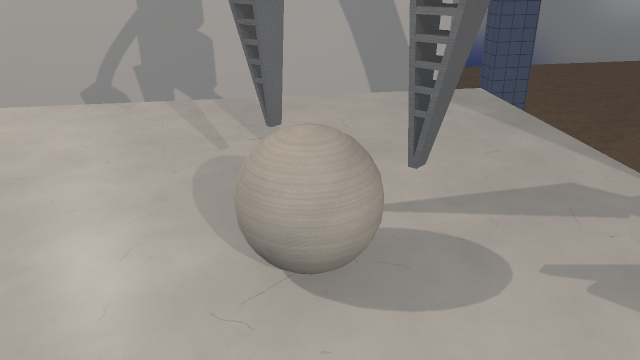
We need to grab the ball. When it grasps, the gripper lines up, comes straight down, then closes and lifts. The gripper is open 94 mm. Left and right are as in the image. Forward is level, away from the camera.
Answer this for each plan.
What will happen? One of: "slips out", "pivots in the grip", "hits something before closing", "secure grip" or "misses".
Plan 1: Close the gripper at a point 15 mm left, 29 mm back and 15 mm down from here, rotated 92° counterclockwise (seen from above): secure grip
